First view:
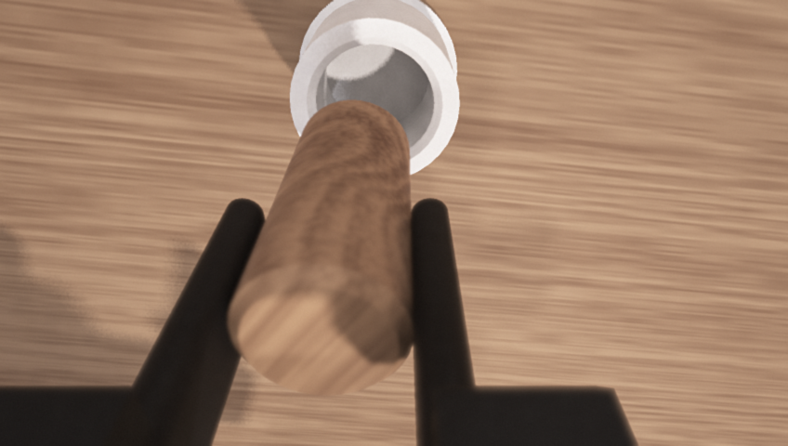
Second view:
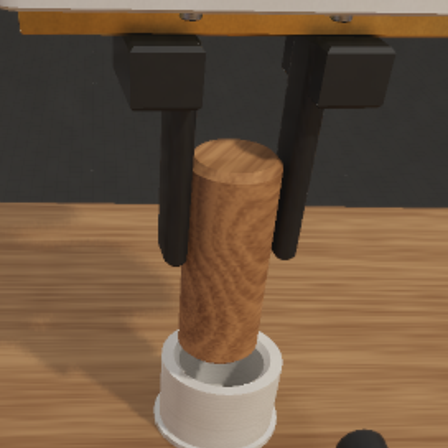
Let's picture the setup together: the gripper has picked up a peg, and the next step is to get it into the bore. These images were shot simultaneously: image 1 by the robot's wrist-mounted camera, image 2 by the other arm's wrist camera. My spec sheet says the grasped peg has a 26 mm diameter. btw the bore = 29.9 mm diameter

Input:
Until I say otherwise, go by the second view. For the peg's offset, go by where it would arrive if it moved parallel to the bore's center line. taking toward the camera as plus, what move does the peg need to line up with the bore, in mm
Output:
-7.3 mm
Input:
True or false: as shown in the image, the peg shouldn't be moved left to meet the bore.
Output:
True
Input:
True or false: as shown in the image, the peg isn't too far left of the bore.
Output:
False
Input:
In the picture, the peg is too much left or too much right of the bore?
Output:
Too much left
